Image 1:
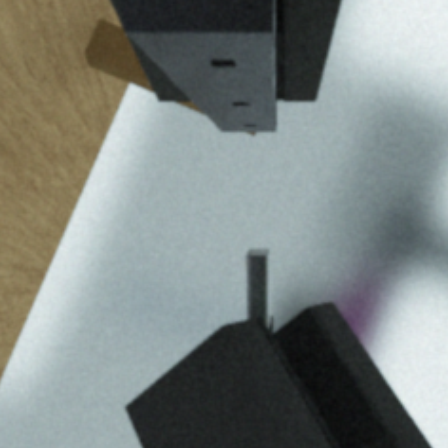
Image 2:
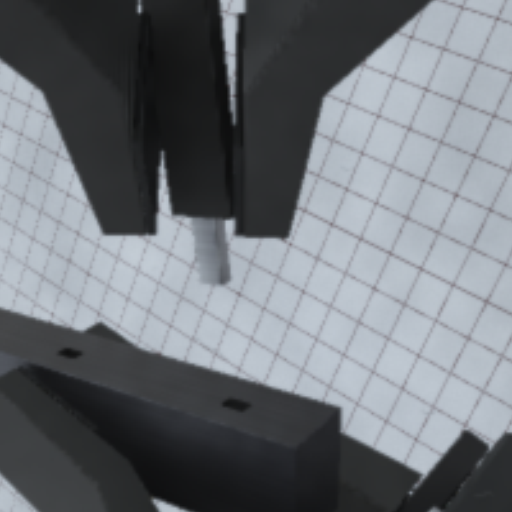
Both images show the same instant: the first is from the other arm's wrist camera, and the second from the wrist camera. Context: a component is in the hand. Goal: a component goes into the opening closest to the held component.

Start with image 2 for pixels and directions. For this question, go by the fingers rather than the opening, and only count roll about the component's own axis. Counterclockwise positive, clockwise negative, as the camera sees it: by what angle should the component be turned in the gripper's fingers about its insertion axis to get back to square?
31.8°

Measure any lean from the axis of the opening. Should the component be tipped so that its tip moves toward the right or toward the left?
Its tip should move toward the left.

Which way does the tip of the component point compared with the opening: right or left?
Right

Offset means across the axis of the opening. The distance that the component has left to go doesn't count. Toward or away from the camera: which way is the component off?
Toward the camera

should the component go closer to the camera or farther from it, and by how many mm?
farther from the camera, 2.9 mm

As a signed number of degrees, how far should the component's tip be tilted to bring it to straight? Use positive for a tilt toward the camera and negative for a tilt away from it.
-3.3°

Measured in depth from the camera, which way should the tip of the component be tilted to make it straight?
Away from the camera

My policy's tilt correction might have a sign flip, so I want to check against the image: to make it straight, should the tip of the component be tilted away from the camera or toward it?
The tip should be tilted away from the camera.

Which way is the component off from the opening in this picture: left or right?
left

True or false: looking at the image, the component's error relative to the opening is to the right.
False

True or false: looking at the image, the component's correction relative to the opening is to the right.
True
